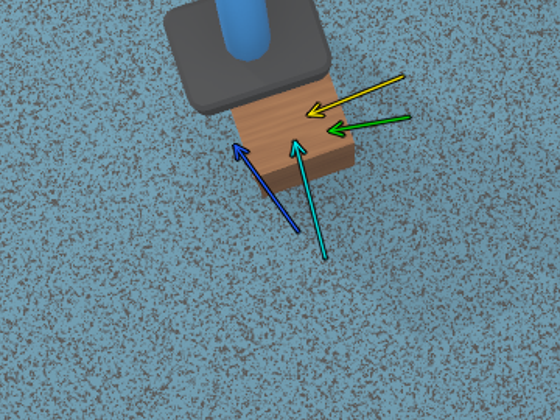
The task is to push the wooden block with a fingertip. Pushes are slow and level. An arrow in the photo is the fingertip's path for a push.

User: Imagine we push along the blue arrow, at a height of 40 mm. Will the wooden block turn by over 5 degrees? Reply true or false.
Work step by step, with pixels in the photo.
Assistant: The push goes from (298, 231) to (235, 145).
In the photo, it goes mostly up.
The center of mass is at (291, 127). Projected to the push's height, it's at (289, 117).
The push's line passes left of the center of mass.
Pushing up, left of the center of mass, turns it clockwise.
Answer: true
